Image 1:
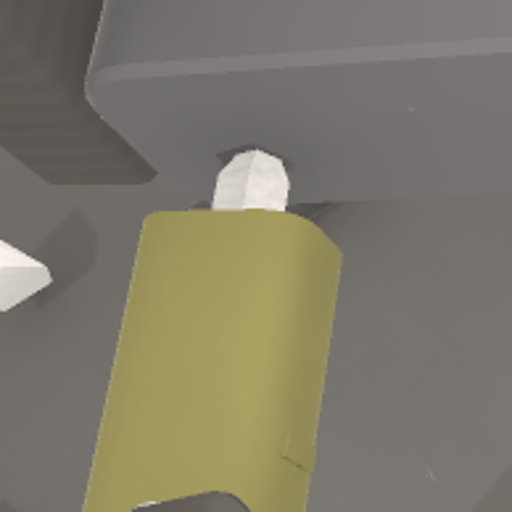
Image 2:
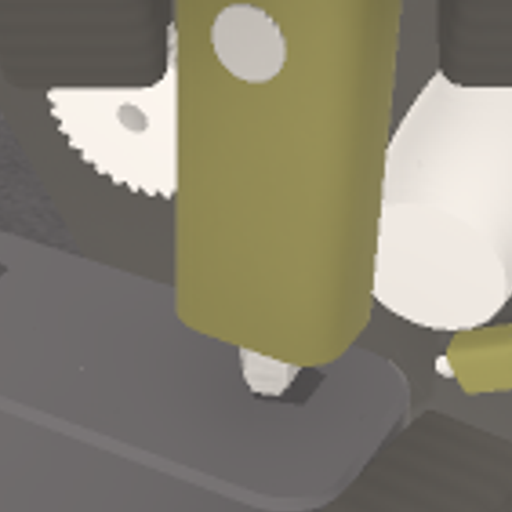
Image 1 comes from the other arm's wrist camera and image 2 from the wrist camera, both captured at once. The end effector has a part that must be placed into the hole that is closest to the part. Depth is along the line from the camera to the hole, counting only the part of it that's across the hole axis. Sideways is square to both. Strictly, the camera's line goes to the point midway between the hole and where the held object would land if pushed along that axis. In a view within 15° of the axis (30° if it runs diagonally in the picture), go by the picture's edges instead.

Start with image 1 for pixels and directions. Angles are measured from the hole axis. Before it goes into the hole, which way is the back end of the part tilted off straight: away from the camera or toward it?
The back end is tilted 3° away from the camera.
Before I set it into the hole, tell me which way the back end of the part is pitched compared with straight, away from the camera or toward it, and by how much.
Away from the camera by 3°
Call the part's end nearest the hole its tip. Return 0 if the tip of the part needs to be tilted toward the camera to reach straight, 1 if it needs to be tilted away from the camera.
1
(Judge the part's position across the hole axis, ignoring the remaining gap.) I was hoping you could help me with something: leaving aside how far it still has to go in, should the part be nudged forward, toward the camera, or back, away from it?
back
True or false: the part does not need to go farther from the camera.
False
